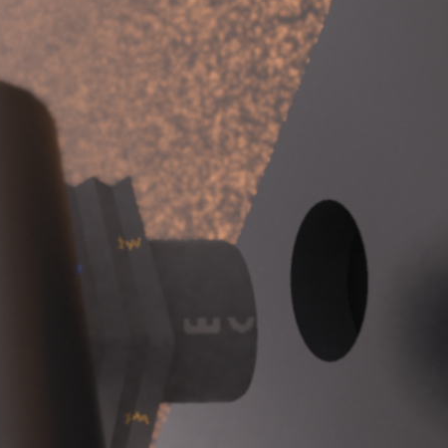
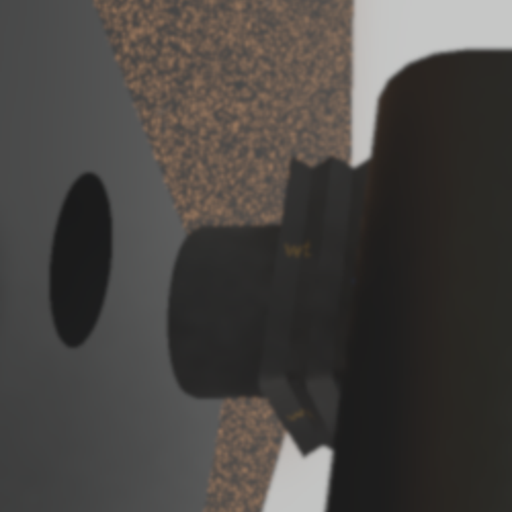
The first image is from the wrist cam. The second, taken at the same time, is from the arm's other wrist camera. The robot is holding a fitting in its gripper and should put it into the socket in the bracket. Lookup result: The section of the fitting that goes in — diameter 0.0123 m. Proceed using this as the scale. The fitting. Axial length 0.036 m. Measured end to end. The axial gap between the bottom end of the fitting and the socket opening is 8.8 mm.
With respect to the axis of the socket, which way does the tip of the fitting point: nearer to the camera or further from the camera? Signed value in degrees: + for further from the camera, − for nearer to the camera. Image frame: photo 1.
-4

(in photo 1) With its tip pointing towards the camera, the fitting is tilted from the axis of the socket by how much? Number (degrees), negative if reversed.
4

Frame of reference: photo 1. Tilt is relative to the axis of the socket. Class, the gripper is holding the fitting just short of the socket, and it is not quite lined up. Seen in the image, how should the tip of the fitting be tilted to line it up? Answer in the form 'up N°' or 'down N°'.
down 3°

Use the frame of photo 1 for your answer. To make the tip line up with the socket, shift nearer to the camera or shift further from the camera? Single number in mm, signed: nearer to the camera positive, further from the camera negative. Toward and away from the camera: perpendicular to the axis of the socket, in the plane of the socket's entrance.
-2.4

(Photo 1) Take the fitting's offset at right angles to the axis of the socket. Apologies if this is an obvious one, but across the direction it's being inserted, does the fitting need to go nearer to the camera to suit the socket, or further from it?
further
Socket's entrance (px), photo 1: (326, 279)
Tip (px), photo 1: (231, 319)
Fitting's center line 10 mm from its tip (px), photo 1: (99, 321)
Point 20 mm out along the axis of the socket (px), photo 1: (79, 270)
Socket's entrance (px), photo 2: (83, 259)
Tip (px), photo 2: (195, 311)
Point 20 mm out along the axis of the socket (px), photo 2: (360, 269)
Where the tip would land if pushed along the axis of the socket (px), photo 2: (67, 307)
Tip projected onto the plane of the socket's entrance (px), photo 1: (341, 323)
